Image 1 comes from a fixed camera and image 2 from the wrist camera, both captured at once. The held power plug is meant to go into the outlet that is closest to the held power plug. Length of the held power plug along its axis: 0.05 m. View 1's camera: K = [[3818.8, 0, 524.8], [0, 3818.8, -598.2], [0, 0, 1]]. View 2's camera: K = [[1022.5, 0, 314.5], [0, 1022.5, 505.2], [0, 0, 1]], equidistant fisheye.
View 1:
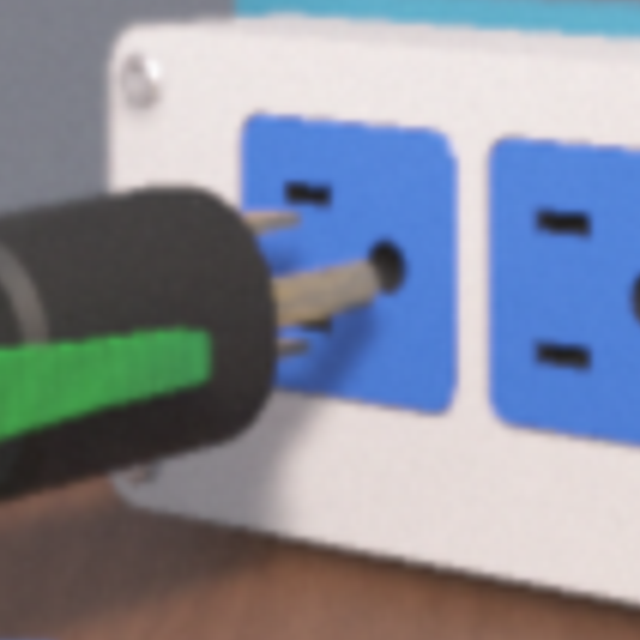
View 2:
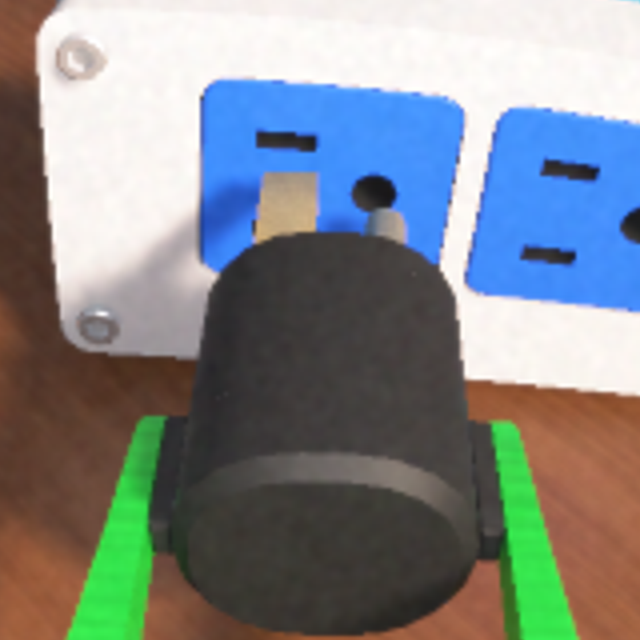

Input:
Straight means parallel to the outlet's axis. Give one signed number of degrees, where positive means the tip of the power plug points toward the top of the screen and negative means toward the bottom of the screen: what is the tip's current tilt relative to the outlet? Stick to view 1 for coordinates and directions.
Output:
2.6
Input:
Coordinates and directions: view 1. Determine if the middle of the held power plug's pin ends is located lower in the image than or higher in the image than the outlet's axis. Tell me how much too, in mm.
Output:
lower, 1.7 mm
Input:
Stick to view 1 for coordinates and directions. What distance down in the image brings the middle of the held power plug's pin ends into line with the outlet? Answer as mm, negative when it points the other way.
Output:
-1.7
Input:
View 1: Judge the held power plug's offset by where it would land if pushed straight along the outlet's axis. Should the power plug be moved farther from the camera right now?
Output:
Yes
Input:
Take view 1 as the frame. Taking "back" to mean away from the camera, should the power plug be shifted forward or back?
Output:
back
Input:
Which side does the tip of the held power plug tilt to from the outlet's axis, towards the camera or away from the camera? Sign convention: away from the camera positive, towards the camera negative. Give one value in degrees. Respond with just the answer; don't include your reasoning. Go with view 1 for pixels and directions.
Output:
-0.9
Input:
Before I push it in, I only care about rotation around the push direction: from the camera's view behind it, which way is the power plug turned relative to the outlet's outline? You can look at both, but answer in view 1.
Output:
Counterclockwise
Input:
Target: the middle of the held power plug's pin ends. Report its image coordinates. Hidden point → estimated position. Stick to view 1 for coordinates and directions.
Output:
(322, 282)
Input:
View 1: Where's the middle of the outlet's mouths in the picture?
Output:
(343, 261)
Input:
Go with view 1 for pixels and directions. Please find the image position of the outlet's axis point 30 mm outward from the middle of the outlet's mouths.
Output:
(131, 294)
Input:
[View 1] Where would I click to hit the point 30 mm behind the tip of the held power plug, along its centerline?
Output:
(104, 331)
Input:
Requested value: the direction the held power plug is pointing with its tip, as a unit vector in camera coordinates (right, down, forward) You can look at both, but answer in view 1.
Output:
[0.65, 0.02, 0.76]
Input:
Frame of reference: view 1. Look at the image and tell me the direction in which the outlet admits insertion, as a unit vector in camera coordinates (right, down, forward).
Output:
[0.64, 0.07, 0.76]
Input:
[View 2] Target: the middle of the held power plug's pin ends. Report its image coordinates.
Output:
(335, 220)
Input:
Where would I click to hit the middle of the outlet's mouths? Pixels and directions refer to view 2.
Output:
(325, 190)
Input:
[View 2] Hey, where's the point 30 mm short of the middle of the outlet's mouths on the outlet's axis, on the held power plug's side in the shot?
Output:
(321, 345)
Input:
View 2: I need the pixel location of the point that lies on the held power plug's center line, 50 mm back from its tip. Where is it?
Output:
(324, 566)
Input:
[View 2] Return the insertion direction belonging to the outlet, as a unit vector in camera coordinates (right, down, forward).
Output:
[0.02, -0.75, 0.67]
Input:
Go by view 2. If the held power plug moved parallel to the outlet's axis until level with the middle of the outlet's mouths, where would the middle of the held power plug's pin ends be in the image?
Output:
(335, 200)
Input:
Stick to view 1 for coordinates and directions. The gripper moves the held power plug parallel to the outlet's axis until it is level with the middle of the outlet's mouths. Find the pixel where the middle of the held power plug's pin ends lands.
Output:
(353, 276)
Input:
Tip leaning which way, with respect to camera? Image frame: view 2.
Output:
Toward the camera.
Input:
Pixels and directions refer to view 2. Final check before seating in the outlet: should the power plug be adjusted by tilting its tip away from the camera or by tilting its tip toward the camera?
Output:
It should be adjusted by tilting its tip 2.7° away from the camera.
